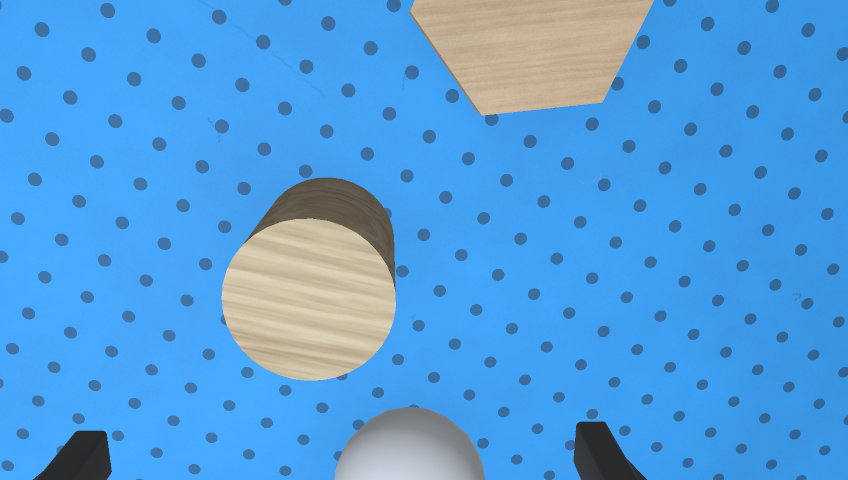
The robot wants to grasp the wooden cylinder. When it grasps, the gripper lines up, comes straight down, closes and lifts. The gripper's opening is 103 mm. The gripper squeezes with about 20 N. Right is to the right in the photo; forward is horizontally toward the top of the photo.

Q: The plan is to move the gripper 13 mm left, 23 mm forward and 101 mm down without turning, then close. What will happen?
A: It's held firmly, and lifts cleanly.

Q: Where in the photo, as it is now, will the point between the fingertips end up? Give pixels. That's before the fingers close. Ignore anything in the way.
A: (324, 229)
